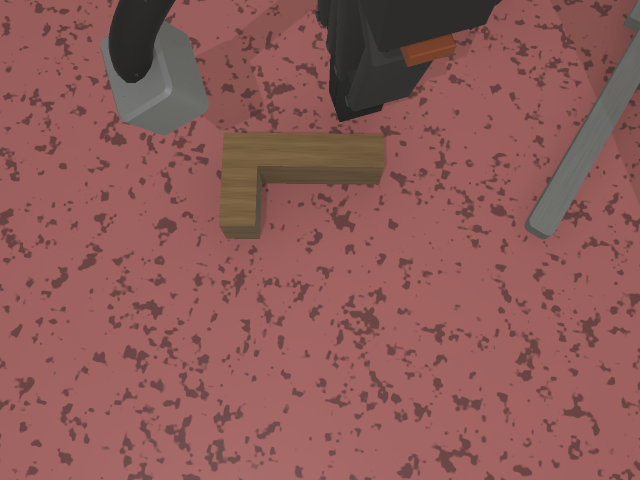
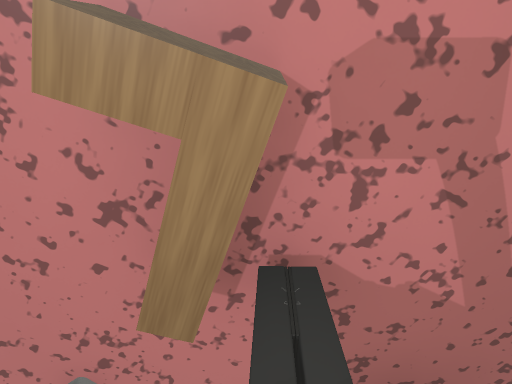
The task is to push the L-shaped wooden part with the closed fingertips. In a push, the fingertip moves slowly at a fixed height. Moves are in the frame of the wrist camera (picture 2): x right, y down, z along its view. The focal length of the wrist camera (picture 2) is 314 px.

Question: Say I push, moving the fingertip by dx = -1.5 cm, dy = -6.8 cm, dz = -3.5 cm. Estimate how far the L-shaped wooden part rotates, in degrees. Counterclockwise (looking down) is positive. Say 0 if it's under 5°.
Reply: 20

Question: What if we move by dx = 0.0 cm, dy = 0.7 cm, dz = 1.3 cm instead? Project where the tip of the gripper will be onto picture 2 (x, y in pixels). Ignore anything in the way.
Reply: [282, 300]

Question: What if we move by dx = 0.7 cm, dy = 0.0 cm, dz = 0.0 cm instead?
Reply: [306, 292]
